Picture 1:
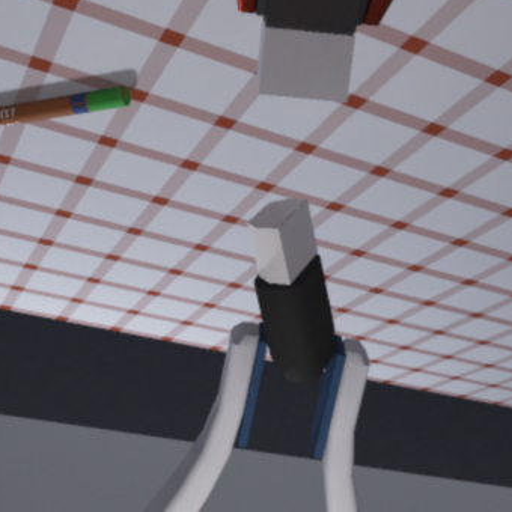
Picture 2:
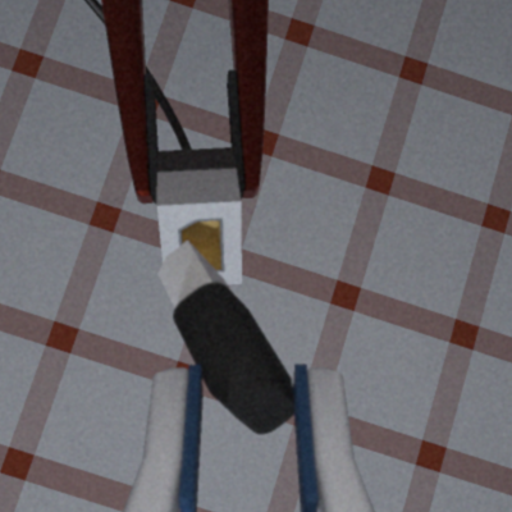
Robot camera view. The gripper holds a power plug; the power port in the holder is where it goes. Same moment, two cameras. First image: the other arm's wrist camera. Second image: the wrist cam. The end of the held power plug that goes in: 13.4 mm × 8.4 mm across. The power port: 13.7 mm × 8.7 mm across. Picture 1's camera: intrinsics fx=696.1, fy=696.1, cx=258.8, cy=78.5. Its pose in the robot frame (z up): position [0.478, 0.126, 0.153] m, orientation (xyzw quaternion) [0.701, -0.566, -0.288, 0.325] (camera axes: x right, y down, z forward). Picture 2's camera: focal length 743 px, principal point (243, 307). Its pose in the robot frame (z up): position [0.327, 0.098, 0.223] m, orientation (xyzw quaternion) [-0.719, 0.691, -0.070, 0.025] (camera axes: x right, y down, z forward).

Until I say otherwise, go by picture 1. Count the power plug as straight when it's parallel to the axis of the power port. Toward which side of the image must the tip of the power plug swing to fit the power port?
Right

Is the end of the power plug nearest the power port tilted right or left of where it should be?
left
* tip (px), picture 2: (188, 273)
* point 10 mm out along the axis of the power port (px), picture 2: (203, 274)

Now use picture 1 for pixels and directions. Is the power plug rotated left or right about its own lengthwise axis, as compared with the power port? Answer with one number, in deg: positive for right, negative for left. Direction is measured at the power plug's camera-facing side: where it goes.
-31

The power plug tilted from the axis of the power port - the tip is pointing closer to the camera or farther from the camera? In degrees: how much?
3° closer
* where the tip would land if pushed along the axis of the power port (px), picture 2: (185, 201)
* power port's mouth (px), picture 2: (201, 246)
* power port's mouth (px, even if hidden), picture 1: (298, 87)
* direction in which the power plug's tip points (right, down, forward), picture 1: [-0.20, -0.96, -0.20]
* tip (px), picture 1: (275, 212)
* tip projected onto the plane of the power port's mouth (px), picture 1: (288, 97)
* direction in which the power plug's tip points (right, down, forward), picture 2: [-0.38, -0.62, 0.68]
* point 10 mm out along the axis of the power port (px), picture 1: (293, 131)
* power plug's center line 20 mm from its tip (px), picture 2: (227, 342)
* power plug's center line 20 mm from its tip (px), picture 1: (294, 299)

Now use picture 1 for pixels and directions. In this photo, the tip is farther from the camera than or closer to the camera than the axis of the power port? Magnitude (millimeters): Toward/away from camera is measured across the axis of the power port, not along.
12.3 mm closer
